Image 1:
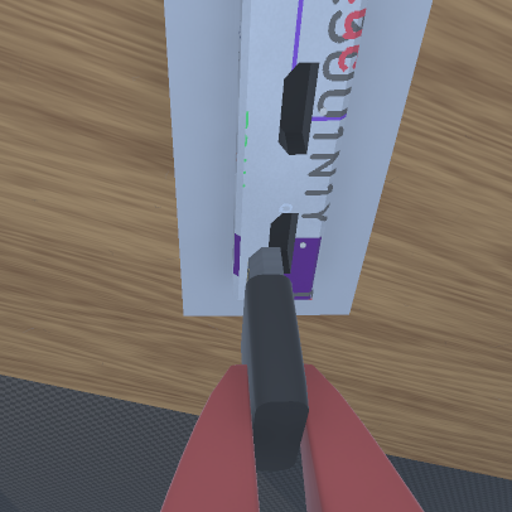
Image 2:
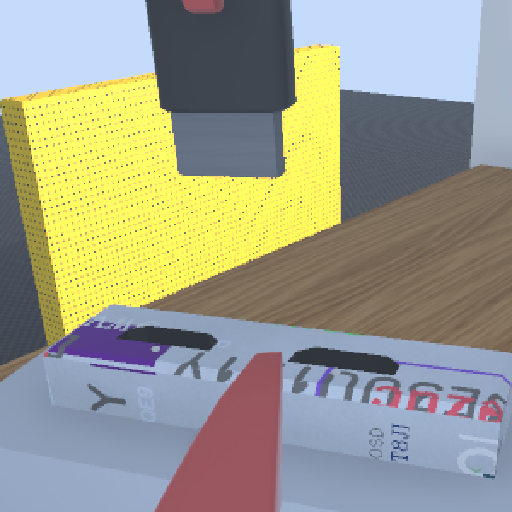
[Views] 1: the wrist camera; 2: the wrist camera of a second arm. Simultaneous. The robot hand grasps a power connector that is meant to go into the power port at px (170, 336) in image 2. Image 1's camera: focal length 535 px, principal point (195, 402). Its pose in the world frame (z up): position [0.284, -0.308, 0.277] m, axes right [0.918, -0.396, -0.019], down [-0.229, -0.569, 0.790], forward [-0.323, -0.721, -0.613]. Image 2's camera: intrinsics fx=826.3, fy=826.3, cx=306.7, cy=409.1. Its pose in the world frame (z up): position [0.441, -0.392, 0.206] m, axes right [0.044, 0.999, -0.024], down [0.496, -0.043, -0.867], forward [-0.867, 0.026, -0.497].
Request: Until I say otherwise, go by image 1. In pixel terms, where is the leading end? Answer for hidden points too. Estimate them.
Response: (260, 281)
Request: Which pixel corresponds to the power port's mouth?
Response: (281, 245)
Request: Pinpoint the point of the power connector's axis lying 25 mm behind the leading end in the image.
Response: (267, 350)
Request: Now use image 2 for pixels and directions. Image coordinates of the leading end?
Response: (234, 172)
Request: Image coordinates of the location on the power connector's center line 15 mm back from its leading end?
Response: (227, 99)
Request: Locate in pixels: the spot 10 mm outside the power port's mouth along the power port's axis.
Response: (165, 296)
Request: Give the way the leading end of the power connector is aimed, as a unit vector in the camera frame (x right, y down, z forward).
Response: [0.06, 0.86, 0.50]
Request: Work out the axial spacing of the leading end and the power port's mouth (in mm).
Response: 36 mm
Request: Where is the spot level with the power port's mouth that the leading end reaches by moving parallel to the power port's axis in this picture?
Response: (244, 327)
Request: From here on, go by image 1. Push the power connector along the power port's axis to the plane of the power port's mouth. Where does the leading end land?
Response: (254, 205)
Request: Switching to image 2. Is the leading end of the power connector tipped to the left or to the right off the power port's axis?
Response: Right
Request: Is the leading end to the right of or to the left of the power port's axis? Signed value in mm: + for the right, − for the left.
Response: +18
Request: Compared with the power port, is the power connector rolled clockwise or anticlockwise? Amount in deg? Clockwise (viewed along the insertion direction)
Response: Clockwise, 1 deg
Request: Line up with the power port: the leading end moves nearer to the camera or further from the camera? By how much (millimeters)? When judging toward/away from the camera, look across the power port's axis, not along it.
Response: Nearer, 2 mm
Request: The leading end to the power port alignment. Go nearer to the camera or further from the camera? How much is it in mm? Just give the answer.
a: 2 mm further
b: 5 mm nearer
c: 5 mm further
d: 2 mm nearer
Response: d
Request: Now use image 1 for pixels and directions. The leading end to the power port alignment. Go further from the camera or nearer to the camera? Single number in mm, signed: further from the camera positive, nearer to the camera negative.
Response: +16
